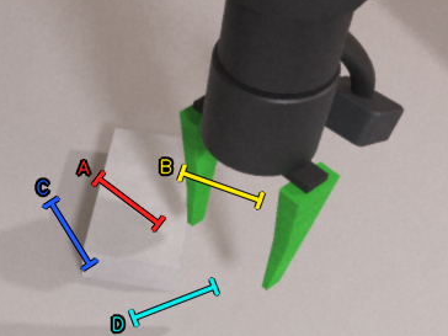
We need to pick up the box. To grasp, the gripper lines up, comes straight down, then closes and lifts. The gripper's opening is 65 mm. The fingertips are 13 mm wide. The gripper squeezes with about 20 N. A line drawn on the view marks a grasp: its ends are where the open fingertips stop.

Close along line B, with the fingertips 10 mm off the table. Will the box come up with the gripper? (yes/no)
no
